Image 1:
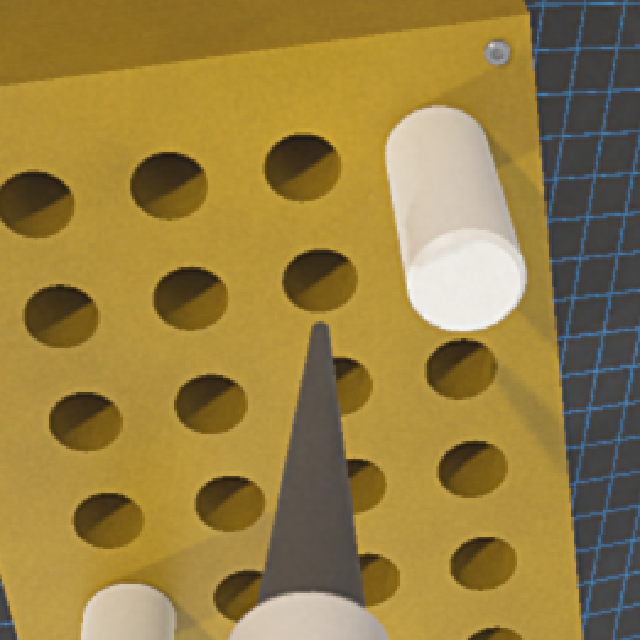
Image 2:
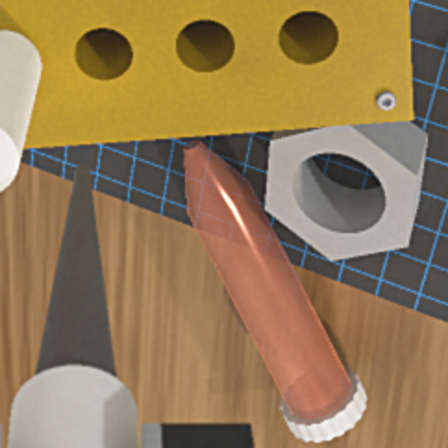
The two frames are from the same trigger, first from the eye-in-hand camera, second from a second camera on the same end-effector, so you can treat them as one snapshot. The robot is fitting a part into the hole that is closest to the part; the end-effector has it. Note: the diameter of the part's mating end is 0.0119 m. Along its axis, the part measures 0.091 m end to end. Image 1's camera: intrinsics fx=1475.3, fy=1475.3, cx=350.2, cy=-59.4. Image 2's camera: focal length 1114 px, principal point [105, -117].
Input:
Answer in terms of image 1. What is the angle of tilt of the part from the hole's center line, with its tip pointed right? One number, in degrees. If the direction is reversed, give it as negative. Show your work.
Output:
Tip at [320, 329]
30 mm back along its center line: [315, 486]
If it were straight, that would be at [331, 489]
The difference has a component of 16.0 px left
At about 8.87 px/mm, that's 16.0 / 8.87 = 1.8 mm
Its rear end leans asin(1.8 / 30) = 3° that way, so its tip points right
Final answer: 3
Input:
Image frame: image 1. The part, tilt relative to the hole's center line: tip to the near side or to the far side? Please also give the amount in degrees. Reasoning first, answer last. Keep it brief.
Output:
If it were straight, the part would be seen about 36° from end-on
It's seen about 35° from end-on
Its rear end leans 36 - 35 = 1° to the near side, so its tip points to the far side
Final answer: far side, 1°
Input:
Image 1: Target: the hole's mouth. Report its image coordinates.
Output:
[302, 167]
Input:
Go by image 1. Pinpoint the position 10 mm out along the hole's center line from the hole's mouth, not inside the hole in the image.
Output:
[304, 200]
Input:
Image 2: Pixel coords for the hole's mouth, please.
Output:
[103, 54]
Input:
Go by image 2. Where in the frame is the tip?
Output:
[82, 168]
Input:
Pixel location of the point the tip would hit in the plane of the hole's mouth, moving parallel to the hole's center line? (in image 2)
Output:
[98, 54]
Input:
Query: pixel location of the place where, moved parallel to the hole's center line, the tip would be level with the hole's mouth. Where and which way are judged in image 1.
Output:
[309, 167]
